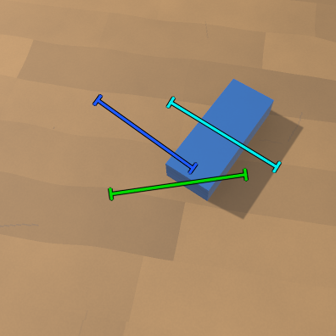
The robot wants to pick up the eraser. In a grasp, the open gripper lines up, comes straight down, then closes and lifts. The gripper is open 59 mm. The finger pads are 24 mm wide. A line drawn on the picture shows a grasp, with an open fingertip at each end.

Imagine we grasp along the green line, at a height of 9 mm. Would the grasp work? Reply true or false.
false
